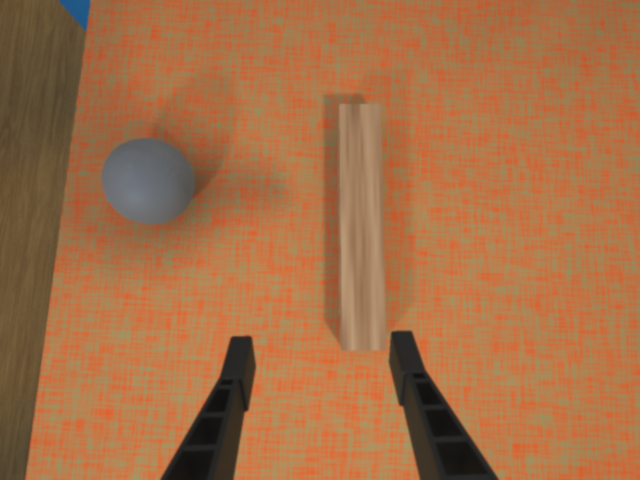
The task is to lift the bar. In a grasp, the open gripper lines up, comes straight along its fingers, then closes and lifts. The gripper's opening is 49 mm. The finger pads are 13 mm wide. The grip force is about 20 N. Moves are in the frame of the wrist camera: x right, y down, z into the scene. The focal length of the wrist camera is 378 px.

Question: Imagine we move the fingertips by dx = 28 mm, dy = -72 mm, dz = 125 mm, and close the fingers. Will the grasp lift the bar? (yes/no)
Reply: yes

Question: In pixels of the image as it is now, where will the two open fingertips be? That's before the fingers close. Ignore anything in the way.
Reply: (325, 194) and (395, 192)

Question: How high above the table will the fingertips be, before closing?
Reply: 16 mm

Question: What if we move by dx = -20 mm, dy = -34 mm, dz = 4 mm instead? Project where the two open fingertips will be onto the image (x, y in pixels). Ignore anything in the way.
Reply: (202, 256) and (333, 252)

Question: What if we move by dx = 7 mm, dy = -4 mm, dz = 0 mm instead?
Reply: (273, 341) and (408, 337)
